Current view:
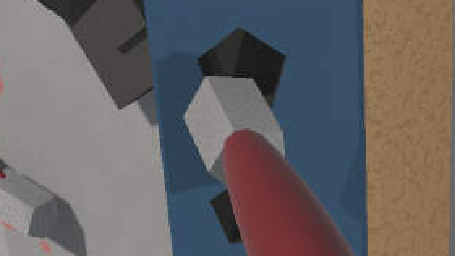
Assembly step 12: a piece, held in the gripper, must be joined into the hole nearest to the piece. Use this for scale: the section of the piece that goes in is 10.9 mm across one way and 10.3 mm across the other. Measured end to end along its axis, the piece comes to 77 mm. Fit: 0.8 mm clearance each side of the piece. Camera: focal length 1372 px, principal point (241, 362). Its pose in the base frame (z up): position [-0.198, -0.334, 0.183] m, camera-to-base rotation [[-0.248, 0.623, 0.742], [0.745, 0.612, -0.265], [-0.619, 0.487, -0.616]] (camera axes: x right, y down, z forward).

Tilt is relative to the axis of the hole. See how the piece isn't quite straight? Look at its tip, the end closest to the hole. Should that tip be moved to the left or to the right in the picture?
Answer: Right
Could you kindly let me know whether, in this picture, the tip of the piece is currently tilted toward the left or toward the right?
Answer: The tip is tilted toward the left.
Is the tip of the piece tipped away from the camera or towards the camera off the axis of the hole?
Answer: Towards
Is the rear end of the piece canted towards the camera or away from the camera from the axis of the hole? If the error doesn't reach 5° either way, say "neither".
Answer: neither
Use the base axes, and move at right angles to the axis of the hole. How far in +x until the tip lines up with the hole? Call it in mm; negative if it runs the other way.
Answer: -2.3
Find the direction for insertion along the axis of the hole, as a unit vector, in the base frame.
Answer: [0.22, -0.51, -0.83]
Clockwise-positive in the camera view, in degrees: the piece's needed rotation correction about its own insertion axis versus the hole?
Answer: 20°
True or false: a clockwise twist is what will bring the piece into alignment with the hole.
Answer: True
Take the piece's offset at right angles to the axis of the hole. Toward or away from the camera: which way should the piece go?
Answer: Toward the camera
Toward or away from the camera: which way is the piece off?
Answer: Away from the camera
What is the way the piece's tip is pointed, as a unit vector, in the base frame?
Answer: [0.21, -0.78, -0.59]
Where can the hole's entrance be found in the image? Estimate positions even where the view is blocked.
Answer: (242, 72)
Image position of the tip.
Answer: (222, 105)
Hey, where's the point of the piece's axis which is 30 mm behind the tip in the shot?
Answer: (284, 227)
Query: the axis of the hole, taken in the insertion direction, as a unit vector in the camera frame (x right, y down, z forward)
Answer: [0.08, -0.58, 0.81]
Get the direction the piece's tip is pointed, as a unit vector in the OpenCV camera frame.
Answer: [-0.26, -0.63, 0.73]
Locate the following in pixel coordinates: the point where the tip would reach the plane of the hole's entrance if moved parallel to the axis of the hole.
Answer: (226, 83)
